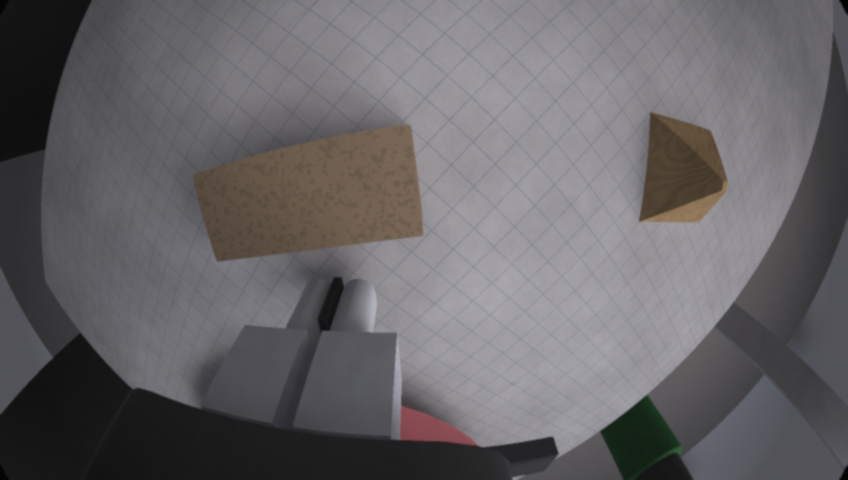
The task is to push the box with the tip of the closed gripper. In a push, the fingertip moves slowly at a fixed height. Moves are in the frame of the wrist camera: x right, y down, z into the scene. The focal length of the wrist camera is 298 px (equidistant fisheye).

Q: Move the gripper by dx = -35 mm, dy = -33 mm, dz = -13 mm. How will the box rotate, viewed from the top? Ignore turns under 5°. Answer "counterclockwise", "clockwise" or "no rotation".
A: clockwise

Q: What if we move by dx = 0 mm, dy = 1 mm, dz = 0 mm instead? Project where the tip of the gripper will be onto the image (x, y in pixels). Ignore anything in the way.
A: (341, 297)
